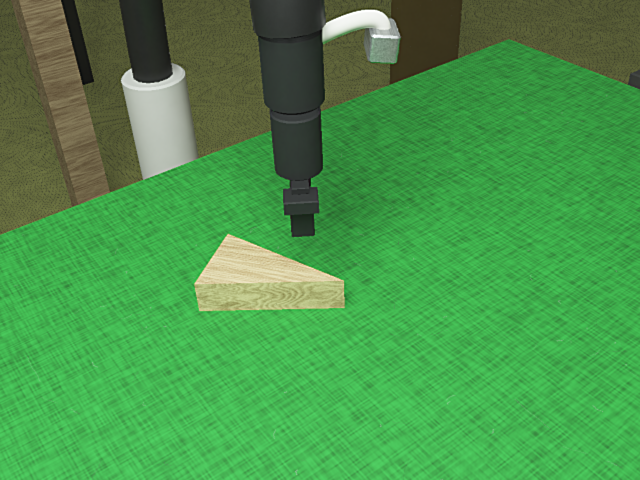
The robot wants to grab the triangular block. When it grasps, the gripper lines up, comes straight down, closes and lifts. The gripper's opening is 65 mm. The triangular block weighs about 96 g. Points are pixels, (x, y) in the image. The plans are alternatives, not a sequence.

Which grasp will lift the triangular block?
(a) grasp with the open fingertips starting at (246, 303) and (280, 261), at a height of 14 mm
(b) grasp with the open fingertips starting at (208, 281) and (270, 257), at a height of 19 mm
(a)

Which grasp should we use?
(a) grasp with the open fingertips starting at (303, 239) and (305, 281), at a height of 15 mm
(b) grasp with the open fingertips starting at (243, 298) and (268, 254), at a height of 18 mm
(b)
